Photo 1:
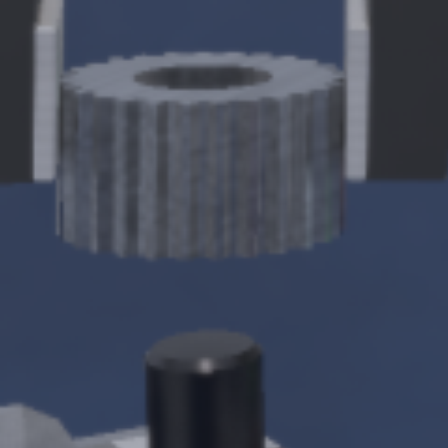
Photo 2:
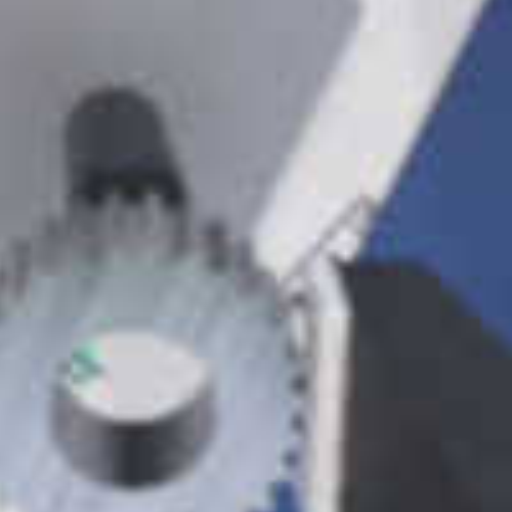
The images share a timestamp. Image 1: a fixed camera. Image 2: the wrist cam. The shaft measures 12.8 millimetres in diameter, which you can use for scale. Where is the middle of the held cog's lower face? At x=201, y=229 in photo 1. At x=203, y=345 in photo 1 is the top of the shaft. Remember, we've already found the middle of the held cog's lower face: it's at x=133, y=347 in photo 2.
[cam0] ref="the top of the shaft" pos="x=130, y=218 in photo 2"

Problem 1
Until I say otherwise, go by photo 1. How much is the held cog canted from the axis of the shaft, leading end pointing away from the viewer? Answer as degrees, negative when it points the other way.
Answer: -3.7
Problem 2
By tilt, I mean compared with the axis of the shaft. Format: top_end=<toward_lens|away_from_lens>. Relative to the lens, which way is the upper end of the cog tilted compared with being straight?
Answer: top_end=away_from_lens
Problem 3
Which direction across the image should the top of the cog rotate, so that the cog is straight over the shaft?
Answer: Left
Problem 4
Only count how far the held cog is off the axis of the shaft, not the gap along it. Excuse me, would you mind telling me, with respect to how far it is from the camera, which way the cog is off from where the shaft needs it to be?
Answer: Too far from the camera
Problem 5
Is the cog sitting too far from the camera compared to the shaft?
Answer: Yes
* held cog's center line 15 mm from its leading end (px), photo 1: x=202, y=96
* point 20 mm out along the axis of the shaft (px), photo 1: x=197, y=168
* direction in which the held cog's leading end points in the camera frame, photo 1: [-0.02, 1.00, 0.07]
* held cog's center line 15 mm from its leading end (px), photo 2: x=133, y=403
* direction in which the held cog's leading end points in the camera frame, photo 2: [-0.01, -0.34, 0.94]
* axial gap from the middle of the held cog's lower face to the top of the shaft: 10 mm
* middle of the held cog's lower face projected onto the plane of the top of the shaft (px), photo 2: x=128, y=320
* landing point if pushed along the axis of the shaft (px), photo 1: x=204, y=317
